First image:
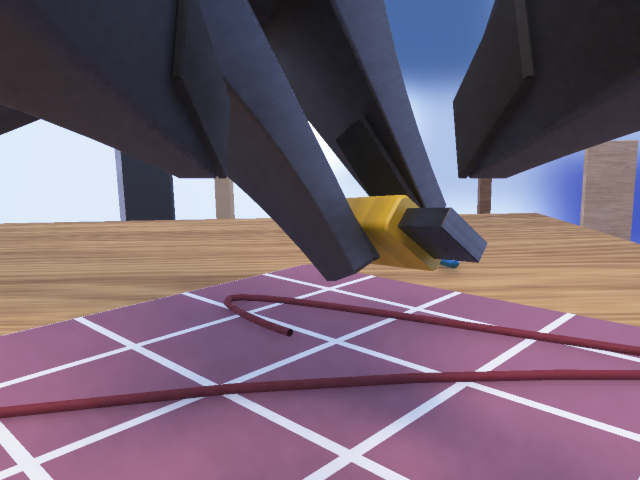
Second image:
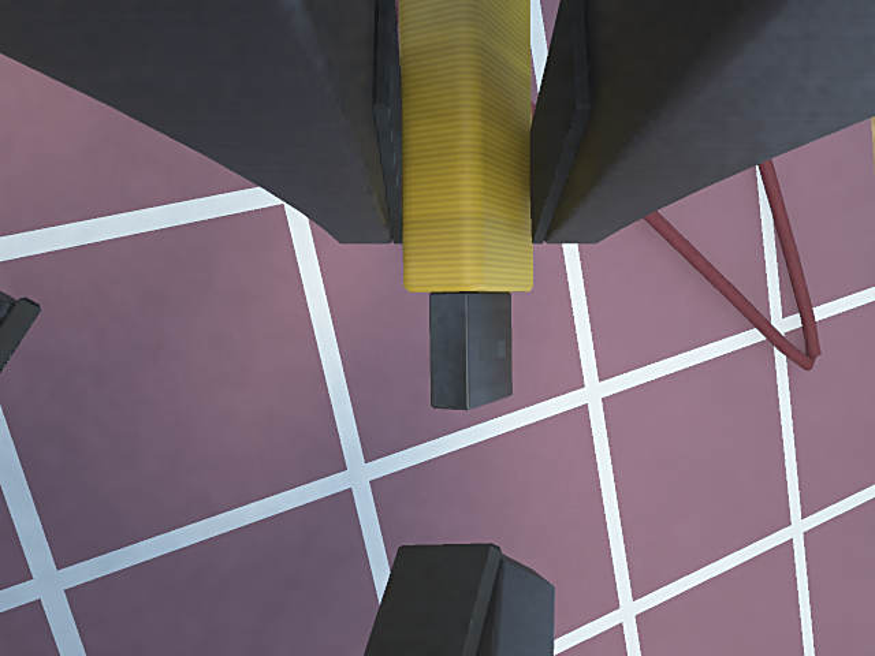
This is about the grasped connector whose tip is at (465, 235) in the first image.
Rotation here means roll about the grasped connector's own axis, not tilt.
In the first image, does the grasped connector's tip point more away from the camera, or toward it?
toward
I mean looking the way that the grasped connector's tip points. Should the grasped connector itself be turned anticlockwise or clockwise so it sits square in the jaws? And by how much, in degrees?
27° anticlockwise
